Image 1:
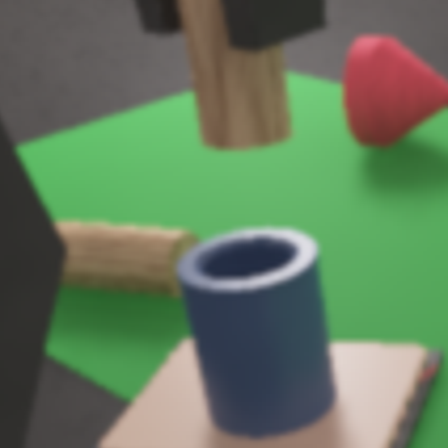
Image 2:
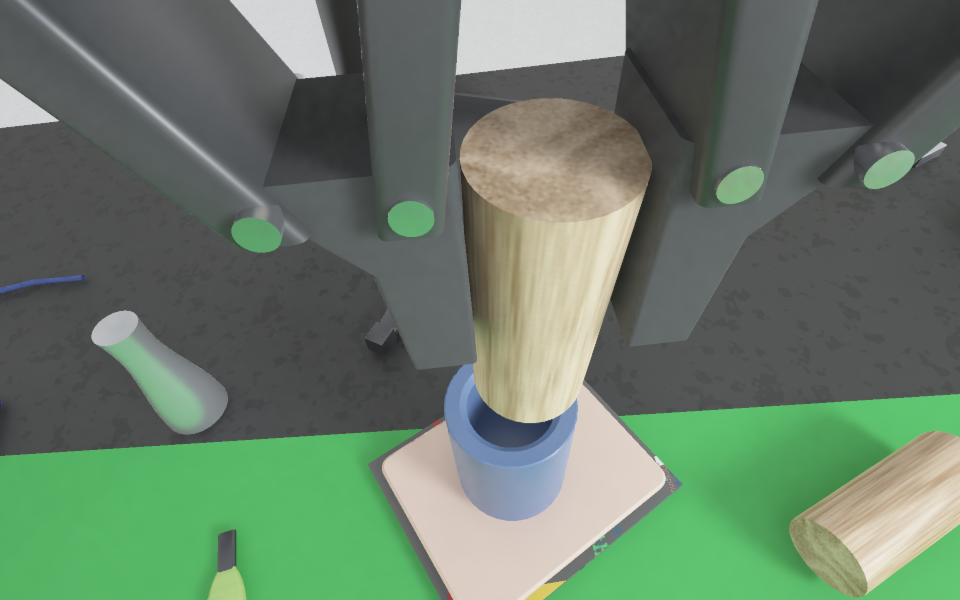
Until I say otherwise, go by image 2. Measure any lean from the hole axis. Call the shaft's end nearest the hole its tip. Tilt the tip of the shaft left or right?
Right
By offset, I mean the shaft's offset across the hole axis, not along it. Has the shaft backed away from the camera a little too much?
No
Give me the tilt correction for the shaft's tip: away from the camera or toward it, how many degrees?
Toward the camera, 3°
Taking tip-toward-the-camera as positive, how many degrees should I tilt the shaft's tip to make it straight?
3 degrees
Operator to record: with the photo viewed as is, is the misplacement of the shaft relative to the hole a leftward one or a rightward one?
Rightward
